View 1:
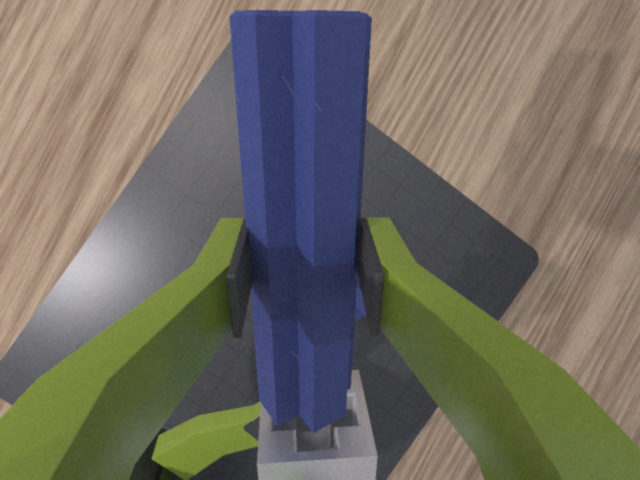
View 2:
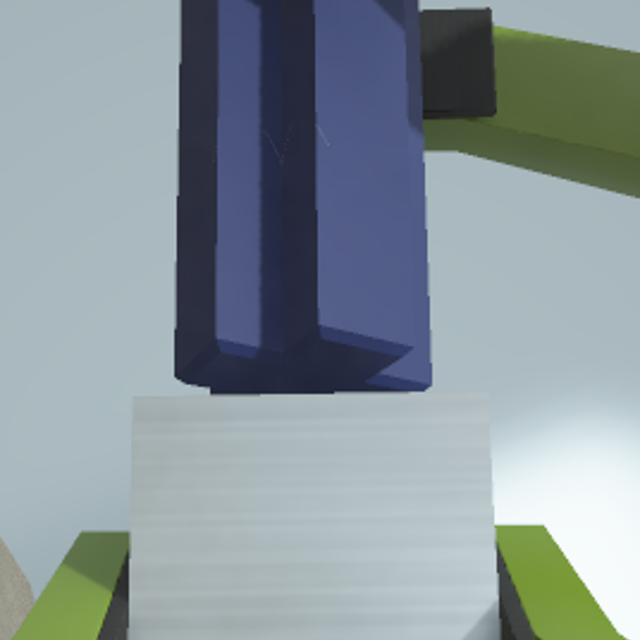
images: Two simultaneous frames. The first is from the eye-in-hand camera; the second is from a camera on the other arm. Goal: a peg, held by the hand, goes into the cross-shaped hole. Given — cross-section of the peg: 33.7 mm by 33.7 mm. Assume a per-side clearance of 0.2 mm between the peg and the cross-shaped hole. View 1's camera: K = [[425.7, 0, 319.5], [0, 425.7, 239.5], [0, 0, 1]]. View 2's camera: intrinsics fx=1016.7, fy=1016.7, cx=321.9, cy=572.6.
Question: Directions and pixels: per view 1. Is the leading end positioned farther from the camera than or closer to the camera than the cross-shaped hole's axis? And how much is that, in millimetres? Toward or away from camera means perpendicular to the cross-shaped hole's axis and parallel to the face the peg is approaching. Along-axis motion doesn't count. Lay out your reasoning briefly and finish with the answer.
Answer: View 1: leading end at (305, 396), cross-shaped hole at (314, 411)
View 2: leading end at (305, 389), cross-shaped hole at (311, 448)
Let g be the gap along the axis, d the offset away from view 1's camera, and s the offset to the right in view 1
s ≈ -3.1 mm
In view 1 it looks 5.6 mm out along the axis: 0.66 g + 0.75 d + 0.01 s = 5.6
In view 2 it looks 8.4 mm out along the axis: 0.95 g - 0.01 d - 0.31 s = 8.4
Solving: g = 7.8 mm, d = 0.6 mm
Answer: 0.6 mm farther
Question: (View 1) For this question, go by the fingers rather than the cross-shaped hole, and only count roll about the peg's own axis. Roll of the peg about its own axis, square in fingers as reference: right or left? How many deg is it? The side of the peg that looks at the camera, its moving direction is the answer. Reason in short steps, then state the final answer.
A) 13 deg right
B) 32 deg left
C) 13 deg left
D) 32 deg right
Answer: Across its leading end, its midline runs from (270, 413) to (338, 380)
Square in the fingers, that would run from (266, 397) to (345, 395)
So it's rolled about 32° right
Answer: D
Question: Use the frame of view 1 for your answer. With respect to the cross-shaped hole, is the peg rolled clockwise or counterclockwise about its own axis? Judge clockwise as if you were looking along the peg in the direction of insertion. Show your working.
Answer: Across its leading end, its midline runs from (270, 413) to (338, 380)
Matched to the cross-shaped hole, that would run from (266, 398) to (345, 394)
So it's rolled about 29° counterclockwise
Answer: Counterclockwise
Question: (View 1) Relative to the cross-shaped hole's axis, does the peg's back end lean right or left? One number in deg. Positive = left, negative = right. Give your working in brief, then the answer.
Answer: Leading end at (305, 396)
50 mm back along its center line: (305, 290)
If it were straight, that would be at (303, 290)
The difference has a component of 1.5 px right
At about 2.91 px/mm, that's 1.5 / 2.91 = 0.5 mm
Its back end leans asin(0.5 / 50) = 1° that way, so its leading end points left
Answer: -1
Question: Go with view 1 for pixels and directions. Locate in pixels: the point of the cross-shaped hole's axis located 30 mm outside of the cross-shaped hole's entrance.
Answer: (313, 353)
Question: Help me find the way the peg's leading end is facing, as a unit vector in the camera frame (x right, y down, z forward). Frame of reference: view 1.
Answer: [-0.01, 0.89, 0.45]
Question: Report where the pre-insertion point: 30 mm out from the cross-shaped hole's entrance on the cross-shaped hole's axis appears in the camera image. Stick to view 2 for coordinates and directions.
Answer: (307, 255)
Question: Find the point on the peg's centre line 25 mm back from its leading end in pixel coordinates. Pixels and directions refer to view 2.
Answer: (303, 227)
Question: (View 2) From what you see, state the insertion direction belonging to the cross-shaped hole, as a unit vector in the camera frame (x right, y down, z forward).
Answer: [0.02, 0.98, -0.19]
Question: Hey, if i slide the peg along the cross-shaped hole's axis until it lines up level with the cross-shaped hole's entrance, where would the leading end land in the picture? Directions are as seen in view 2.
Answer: (305, 442)
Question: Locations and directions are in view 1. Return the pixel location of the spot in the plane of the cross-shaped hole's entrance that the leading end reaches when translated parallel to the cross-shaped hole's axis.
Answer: (306, 410)
